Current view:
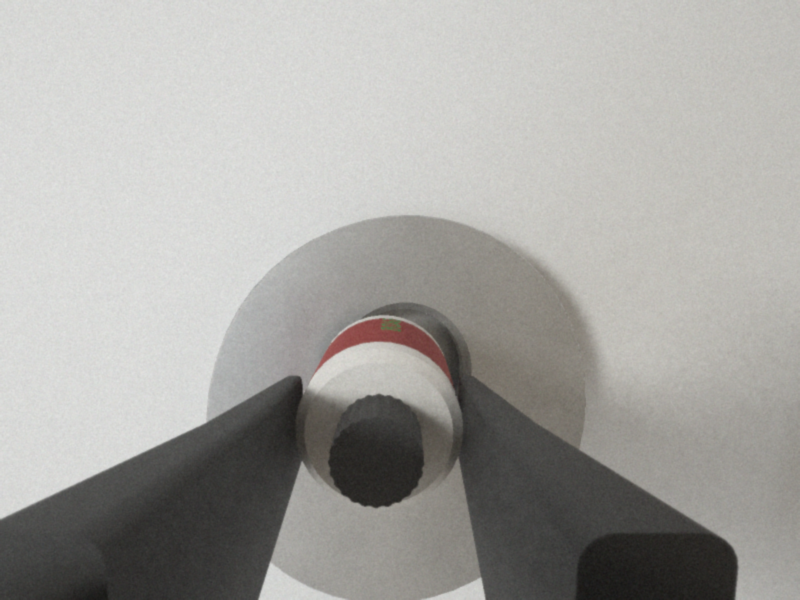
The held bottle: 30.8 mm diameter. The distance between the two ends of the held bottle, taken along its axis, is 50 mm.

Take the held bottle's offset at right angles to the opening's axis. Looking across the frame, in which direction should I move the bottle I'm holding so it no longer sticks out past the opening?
To the right.
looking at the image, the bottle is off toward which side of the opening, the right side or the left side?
the left side
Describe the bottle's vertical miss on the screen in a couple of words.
Too far up
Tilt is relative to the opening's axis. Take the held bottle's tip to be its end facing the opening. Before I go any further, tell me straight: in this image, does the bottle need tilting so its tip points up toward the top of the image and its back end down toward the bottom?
No
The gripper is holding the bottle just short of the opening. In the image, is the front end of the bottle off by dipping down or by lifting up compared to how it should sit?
up
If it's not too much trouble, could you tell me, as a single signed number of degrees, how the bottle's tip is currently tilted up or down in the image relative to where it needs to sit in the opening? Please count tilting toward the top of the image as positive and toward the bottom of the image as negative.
+5°
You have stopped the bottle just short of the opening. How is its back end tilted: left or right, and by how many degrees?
Left, 15°
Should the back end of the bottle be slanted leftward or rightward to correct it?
It should be slanted rightward.
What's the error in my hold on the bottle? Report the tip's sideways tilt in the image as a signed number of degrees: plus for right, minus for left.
15°
